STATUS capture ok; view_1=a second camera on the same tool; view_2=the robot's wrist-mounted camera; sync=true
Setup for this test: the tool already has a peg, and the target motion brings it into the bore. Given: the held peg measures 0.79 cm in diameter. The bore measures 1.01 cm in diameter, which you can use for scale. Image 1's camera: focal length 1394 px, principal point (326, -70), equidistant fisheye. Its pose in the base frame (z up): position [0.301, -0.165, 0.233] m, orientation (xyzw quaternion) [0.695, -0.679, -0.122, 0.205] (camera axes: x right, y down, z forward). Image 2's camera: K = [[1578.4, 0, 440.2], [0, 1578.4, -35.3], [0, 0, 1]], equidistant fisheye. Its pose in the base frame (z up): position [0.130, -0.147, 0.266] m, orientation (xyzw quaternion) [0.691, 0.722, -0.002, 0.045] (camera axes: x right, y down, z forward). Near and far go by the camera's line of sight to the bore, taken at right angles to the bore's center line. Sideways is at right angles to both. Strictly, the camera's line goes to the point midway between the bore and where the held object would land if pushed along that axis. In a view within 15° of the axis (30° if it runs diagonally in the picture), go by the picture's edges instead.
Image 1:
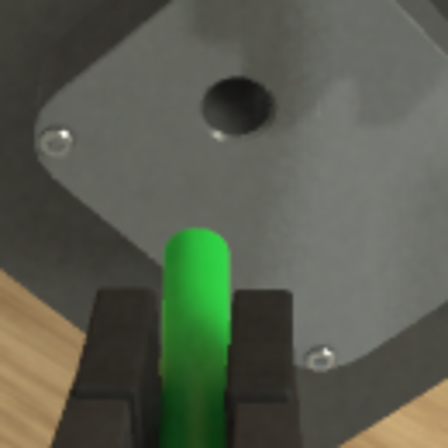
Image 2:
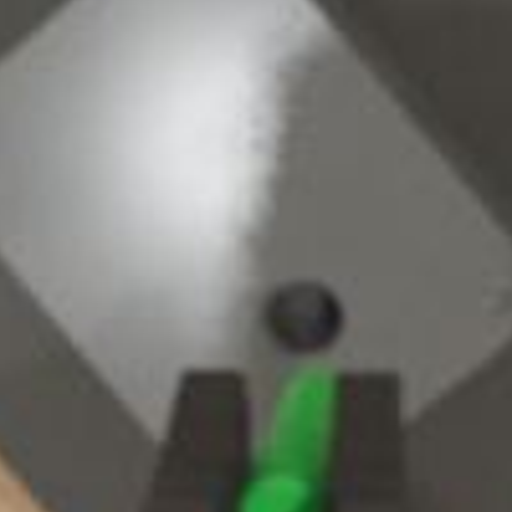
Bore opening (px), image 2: (304, 319)
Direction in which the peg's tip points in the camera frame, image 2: [0.03, -0.02, 1.00]
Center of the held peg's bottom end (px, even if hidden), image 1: (196, 248)
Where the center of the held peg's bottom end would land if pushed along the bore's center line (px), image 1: (189, 109)
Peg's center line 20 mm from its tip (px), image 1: (195, 365)

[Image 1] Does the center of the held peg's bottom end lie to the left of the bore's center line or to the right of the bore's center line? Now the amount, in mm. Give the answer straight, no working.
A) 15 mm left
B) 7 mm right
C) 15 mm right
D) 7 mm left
D

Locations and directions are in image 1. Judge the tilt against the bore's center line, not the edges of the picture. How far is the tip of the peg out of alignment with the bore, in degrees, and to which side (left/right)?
2 degrees, right
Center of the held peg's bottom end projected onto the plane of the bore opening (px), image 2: (355, 323)
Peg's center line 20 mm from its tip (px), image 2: (302, 457)
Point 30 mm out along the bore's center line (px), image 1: (250, 244)
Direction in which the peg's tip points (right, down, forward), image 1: [-0.07, -0.48, 0.87]
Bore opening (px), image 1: (236, 109)
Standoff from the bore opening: 31 mm
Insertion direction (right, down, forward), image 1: [-0.11, -0.45, 0.89]
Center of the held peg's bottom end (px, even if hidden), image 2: (322, 399)
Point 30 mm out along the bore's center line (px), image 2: (264, 392)

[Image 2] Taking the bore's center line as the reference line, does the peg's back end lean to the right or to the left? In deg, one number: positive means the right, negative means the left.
1
